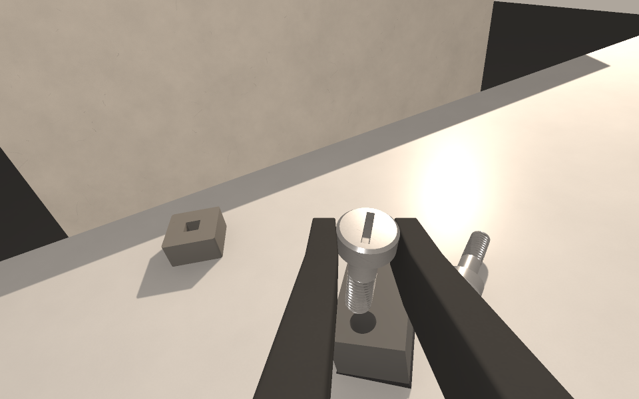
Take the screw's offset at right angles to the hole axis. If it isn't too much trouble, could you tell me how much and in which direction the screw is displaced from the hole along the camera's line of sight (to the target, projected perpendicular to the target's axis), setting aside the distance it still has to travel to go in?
0.8 mm toward the camera

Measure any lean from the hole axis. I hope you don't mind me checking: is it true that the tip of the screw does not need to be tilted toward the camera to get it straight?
No

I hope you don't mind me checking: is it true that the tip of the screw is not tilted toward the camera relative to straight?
Yes

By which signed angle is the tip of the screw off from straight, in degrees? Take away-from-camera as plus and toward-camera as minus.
+7°

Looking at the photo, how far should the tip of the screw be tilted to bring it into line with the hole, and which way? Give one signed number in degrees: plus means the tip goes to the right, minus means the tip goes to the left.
11°
